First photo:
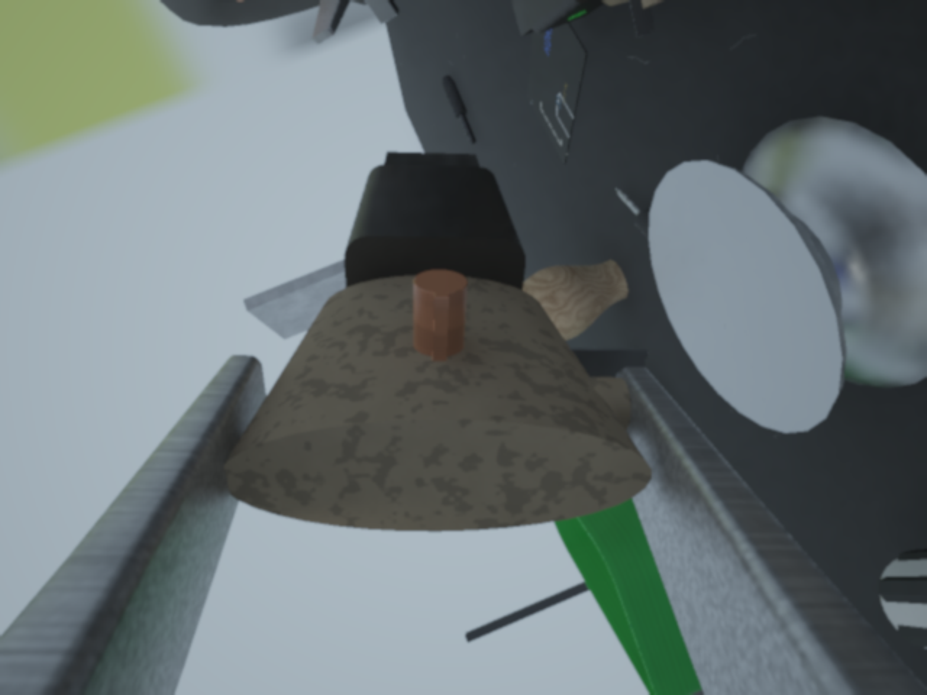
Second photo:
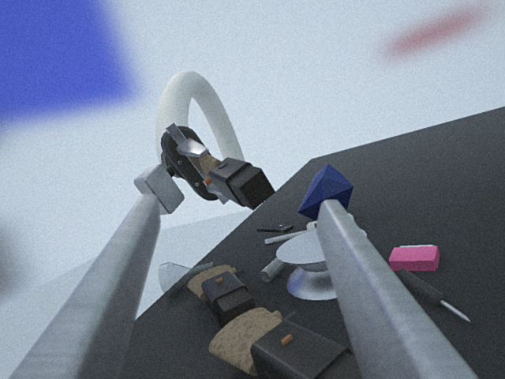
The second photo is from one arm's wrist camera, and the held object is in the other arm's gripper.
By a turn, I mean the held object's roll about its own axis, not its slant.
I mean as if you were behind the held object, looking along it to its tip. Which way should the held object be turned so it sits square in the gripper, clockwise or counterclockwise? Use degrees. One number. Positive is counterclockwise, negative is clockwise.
-2
